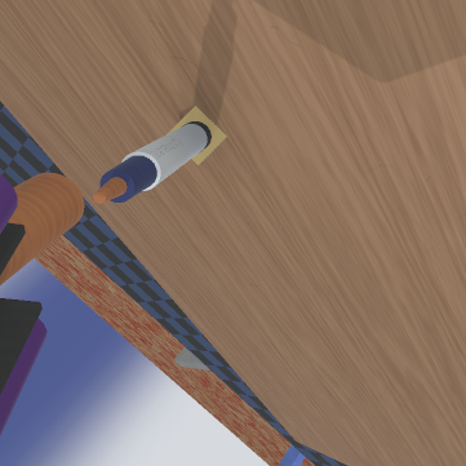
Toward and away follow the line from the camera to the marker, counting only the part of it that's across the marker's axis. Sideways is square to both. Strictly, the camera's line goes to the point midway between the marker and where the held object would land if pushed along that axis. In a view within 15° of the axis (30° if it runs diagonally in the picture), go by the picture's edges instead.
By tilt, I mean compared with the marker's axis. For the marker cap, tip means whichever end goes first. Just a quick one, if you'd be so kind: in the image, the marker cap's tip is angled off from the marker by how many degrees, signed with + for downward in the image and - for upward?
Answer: -3°
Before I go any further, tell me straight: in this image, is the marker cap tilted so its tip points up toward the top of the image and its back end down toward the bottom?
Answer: Yes
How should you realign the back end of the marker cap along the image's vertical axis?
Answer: Tilt it up
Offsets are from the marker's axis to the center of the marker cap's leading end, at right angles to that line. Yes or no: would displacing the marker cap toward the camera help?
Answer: Yes
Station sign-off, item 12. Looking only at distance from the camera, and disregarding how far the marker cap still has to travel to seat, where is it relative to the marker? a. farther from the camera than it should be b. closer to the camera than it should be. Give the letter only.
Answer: a
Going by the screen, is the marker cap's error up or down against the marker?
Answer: The error is up on the screen.
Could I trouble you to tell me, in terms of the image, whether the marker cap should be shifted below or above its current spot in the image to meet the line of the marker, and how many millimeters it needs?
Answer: Below, 3.9 mm
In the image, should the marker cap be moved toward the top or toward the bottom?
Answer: Bottom
